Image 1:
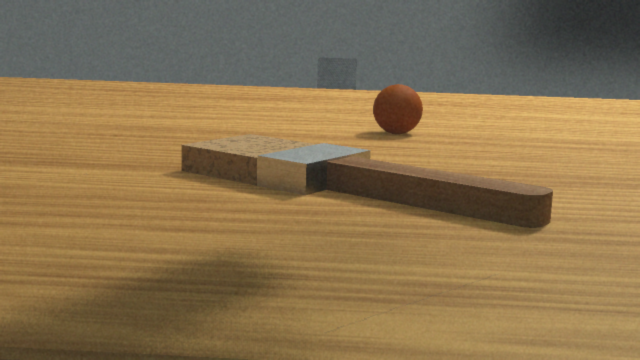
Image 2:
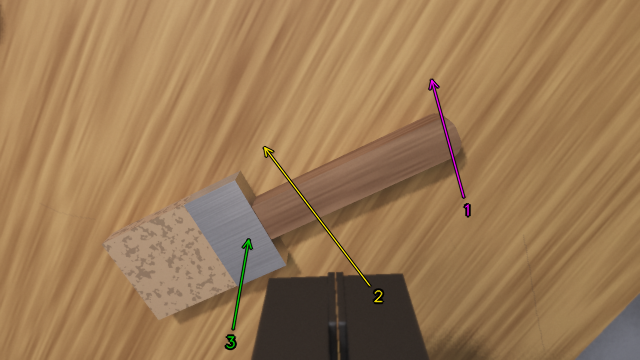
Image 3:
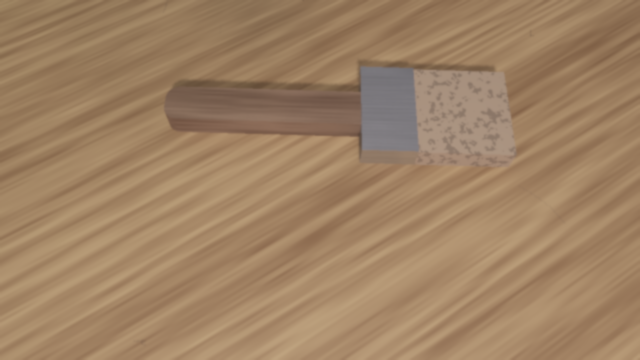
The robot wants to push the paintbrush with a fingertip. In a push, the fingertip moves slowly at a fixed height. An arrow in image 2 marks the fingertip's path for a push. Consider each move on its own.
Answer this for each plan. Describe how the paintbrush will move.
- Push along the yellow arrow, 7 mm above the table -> It slides, and turns counterclockwise by about 35° (seen from above).
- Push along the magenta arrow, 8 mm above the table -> It slides, and turns counterclockwise by about 20° (seen from above).
